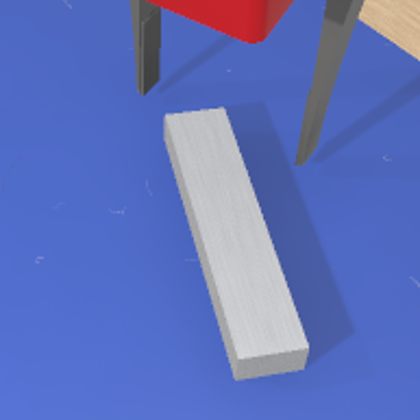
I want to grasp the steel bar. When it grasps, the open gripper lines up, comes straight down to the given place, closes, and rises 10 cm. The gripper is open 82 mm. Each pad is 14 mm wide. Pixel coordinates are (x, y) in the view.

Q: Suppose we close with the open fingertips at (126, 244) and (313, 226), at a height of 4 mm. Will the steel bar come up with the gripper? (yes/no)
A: yes
